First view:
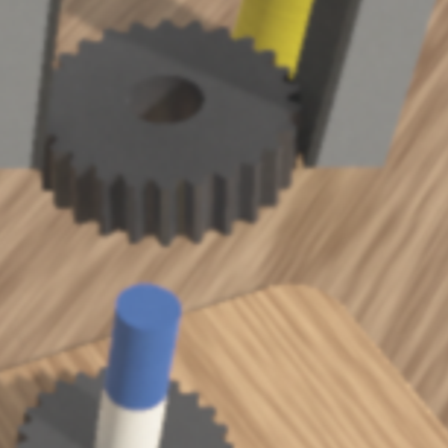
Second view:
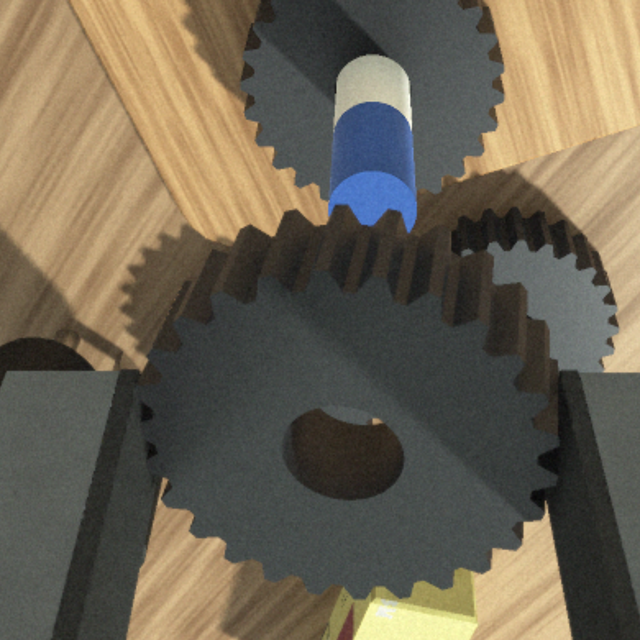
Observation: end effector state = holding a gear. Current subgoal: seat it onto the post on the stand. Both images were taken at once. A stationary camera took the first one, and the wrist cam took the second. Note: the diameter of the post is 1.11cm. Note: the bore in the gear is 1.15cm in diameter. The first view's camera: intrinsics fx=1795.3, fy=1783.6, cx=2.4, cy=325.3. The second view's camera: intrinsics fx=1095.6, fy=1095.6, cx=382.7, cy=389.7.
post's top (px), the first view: (148, 307)
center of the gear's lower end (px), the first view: (165, 157)
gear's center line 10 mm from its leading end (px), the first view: (165, 106)
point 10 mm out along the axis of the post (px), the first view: (155, 263)
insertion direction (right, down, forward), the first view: [-0.06, 0.70, 0.72]
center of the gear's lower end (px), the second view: (359, 380)
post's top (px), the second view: (372, 211)
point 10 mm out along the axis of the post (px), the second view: (372, 253)
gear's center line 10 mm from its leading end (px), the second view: (344, 445)
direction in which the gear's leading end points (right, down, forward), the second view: [0.12, -0.61, 0.78]
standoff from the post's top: 33.4 mm
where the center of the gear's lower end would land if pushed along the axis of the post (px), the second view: (362, 215)
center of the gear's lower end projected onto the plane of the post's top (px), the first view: (141, 309)

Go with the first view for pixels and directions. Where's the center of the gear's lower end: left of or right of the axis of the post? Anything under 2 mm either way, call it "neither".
neither

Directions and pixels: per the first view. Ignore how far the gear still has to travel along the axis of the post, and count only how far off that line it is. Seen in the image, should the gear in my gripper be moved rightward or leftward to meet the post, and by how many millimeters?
Rightward, 1.1 mm

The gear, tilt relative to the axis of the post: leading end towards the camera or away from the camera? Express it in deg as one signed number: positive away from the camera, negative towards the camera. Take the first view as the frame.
1

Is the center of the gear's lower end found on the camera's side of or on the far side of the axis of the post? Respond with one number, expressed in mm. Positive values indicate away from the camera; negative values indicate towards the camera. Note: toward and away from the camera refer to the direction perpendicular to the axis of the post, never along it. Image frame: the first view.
-0.9

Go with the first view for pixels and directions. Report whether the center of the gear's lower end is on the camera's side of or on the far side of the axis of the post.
camera's side

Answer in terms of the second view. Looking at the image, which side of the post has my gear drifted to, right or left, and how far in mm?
Left, 1.3 mm
